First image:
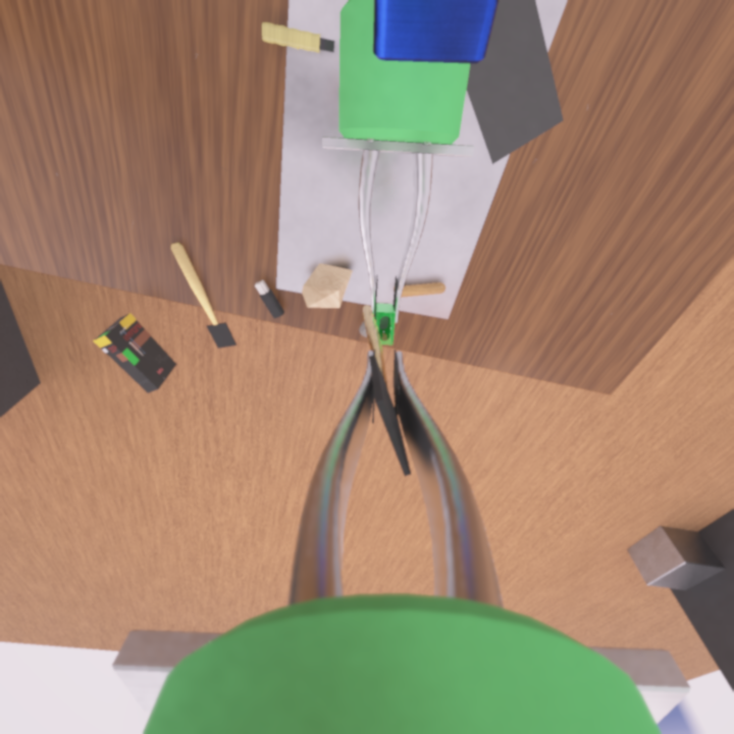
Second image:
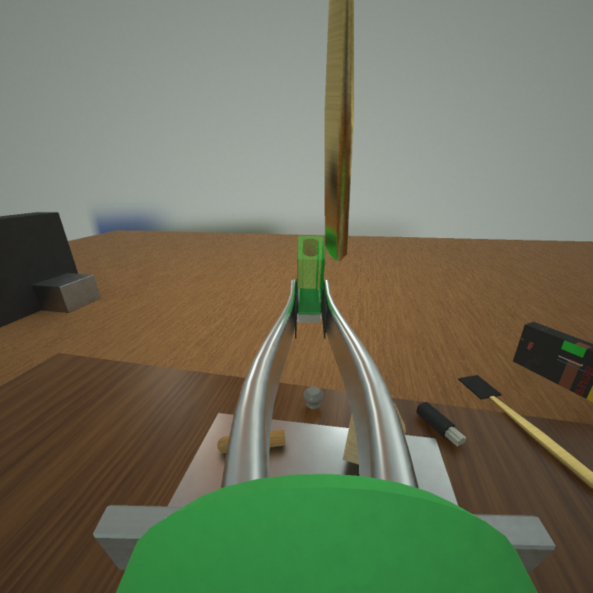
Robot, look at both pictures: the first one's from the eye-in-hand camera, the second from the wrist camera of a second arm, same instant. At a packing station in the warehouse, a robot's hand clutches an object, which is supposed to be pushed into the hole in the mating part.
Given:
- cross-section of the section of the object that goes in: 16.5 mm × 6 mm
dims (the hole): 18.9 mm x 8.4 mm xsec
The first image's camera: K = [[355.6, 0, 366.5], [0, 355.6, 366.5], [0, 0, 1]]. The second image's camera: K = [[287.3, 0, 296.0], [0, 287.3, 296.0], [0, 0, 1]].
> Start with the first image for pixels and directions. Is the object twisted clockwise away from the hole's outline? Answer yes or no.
No
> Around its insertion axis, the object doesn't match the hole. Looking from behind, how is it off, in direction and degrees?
Counter-clockwise by 23°
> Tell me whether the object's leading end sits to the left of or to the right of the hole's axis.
left
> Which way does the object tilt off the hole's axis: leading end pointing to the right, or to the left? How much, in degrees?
left, 3°
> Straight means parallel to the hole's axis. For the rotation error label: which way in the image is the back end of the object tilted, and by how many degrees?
Right, 3°
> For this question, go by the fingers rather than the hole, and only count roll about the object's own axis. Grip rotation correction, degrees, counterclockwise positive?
-20°
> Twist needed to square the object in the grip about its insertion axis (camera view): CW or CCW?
CW
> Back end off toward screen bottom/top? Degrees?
Toward screen bottom, 3°
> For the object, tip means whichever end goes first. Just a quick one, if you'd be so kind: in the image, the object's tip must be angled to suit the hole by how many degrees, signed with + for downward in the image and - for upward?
+3°
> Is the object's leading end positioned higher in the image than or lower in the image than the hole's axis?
higher
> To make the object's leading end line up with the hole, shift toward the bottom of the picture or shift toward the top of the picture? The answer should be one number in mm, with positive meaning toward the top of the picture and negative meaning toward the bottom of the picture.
-10.4
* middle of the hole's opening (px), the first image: x=384, y=328
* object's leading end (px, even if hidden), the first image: x=369, y=314
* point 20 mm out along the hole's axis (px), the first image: x=385, y=335
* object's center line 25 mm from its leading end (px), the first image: x=371, y=324
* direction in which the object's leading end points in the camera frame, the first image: [-0.04, -0.39, 0.92]
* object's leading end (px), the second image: x=335, y=256
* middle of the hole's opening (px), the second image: x=310, y=247
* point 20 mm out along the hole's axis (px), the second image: x=312, y=210
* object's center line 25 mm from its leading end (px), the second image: x=336, y=206
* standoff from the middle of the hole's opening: 0.4 mm
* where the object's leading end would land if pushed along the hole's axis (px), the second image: x=335, y=257
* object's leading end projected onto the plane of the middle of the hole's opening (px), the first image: x=369, y=314
